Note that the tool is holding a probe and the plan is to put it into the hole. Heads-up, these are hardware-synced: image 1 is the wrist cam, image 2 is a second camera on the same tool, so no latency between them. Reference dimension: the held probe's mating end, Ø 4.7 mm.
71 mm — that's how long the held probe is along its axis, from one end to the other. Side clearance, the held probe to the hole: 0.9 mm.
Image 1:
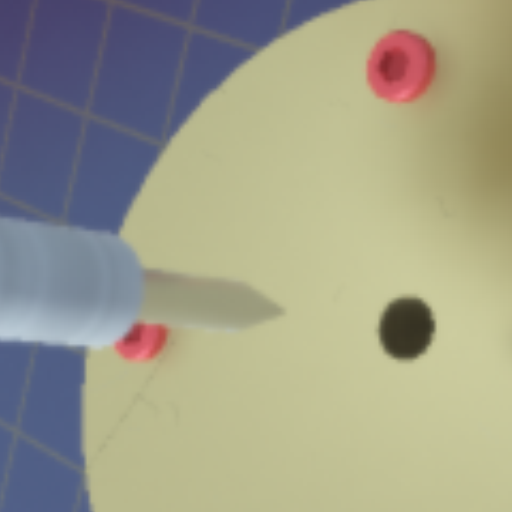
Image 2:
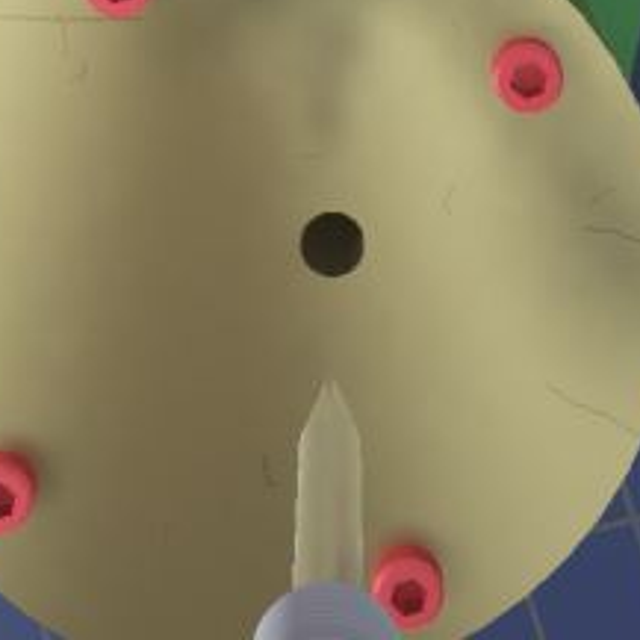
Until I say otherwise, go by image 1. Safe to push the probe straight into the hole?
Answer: Yes. It's lined up and straight, so guide it straight in.
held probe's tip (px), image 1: (282, 312)
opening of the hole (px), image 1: (406, 328)
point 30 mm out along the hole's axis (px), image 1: (214, 305)
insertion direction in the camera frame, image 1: [0.72, 0.01, 0.69]
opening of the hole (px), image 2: (332, 244)
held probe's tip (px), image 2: (330, 381)
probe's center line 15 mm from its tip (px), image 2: (328, 527)
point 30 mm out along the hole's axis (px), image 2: (329, 477)
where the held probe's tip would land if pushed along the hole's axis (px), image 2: (332, 242)
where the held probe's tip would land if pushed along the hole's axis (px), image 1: (404, 326)
